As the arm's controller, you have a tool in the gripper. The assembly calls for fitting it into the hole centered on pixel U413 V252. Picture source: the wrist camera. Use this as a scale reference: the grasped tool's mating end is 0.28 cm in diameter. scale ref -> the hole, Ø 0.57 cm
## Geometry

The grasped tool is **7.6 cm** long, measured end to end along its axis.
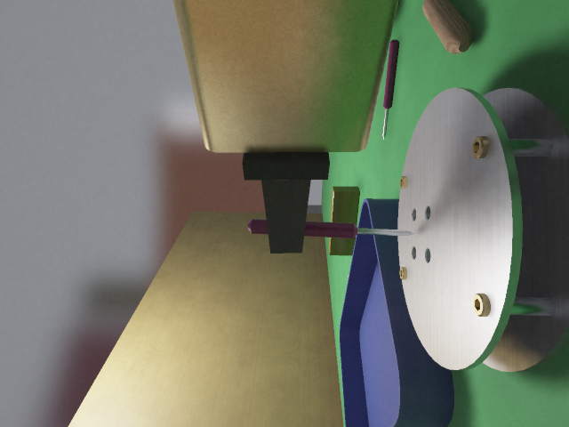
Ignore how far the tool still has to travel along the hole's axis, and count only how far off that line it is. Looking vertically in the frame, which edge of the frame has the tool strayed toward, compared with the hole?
The top edge
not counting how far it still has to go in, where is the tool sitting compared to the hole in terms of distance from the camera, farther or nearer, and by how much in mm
nearer, 4 mm
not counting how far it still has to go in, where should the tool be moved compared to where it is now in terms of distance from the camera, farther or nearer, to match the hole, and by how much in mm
farther, 4 mm
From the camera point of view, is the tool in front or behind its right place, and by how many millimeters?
In front, 4 mm
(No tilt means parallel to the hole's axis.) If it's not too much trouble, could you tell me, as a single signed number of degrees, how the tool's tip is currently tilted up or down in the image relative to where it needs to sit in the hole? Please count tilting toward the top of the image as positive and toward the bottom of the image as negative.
-2°
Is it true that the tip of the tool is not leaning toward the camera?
No
